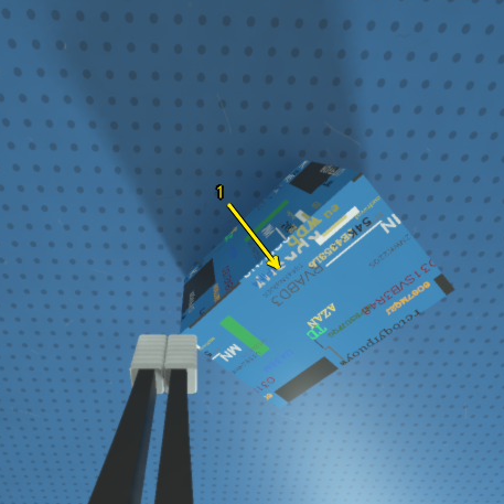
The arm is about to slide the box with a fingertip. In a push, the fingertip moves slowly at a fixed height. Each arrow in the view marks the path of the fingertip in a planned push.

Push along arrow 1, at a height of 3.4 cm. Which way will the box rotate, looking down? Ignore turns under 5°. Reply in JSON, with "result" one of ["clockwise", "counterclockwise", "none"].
{"result": "none"}
